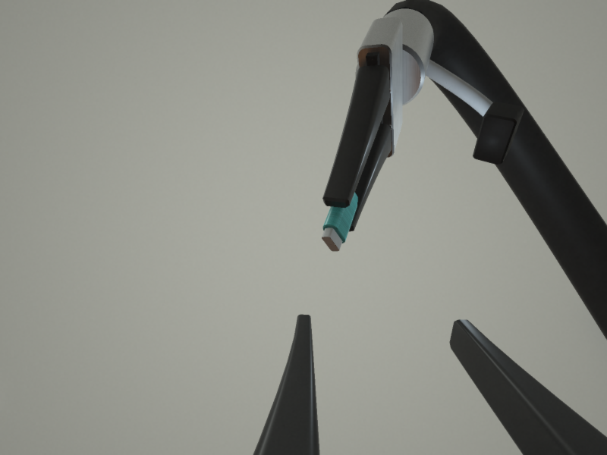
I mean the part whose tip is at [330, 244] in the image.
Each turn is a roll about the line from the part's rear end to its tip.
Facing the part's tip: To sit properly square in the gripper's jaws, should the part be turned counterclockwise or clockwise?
clockwise

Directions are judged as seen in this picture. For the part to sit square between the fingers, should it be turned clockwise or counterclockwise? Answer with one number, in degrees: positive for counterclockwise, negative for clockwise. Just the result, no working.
-18

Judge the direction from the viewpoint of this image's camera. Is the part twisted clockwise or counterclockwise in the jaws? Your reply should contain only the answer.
counterclockwise

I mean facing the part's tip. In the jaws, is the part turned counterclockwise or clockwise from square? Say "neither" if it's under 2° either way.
counterclockwise
